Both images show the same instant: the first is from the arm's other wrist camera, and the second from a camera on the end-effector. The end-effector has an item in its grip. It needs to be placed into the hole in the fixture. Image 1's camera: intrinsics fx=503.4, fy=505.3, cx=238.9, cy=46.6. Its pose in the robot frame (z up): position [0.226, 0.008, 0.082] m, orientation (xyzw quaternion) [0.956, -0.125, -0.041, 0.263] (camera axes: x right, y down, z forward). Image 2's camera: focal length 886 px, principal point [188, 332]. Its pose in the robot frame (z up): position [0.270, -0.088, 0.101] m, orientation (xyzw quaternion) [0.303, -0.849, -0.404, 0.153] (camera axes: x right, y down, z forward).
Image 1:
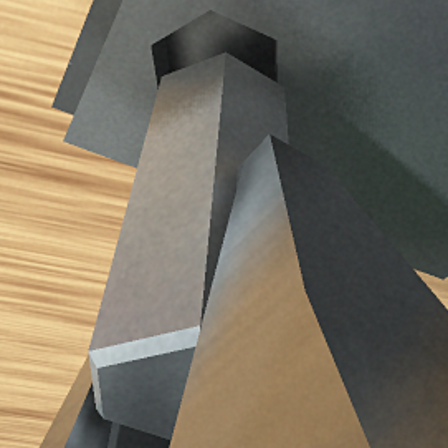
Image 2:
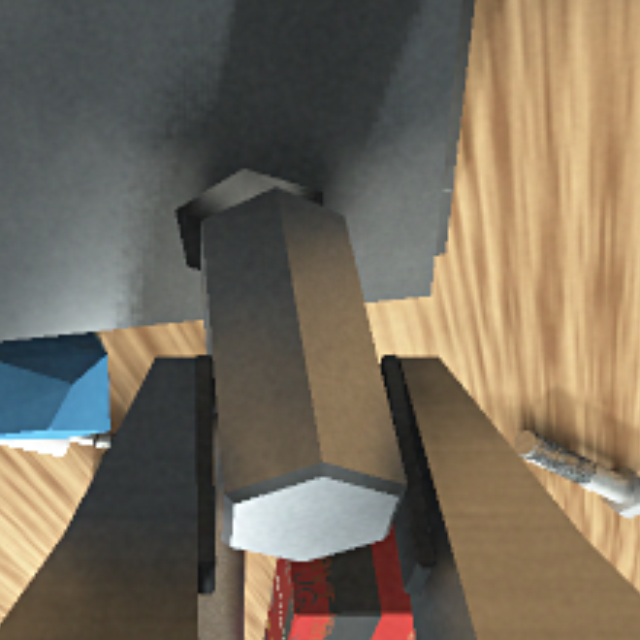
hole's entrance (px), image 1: [216, 73]
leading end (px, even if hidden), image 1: [221, 105]
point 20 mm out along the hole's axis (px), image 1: [207, 168]
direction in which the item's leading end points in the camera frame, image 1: [0.03, -0.54, 0.84]
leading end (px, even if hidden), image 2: [269, 242]
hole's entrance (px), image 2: [251, 231]
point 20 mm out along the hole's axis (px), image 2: [262, 353]
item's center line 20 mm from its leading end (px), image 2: [288, 370]
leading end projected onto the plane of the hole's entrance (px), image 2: [266, 218]
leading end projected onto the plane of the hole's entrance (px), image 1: [222, 88]
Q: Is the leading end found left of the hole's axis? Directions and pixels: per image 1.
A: no
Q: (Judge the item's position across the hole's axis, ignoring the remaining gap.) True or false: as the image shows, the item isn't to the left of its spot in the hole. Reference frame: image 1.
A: True
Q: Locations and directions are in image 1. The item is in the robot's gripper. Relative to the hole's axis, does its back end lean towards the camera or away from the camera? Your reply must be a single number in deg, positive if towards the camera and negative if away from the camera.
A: -2
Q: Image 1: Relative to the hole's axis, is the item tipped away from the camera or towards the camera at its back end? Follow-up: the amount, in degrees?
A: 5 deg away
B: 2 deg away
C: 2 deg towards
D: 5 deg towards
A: B
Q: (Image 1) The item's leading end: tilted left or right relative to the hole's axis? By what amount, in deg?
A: 1 deg right
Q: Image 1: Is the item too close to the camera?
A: No.
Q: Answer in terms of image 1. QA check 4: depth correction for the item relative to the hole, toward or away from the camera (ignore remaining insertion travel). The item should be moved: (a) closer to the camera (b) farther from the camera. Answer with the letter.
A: a
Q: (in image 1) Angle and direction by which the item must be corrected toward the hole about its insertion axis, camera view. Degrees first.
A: 8° counterclockwise
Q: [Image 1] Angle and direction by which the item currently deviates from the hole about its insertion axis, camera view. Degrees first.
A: 8° clockwise
